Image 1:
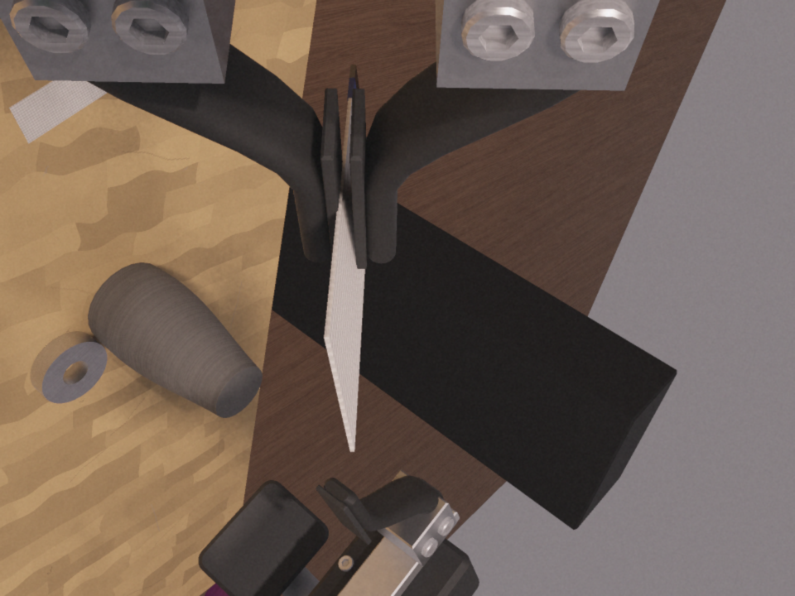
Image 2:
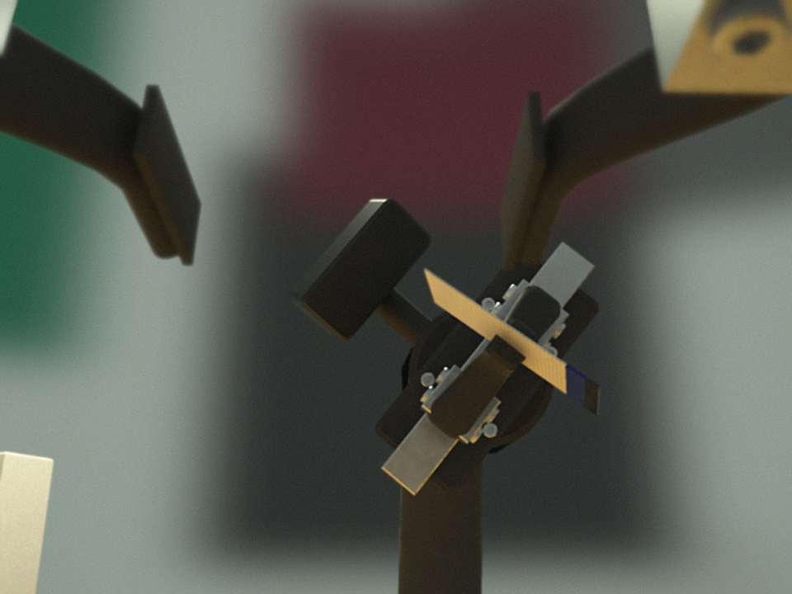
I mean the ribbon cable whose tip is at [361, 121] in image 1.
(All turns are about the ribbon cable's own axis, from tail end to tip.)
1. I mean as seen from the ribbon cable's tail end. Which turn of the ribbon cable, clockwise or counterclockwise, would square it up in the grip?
Clockwise

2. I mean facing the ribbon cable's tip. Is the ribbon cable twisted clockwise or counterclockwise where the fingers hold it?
Clockwise
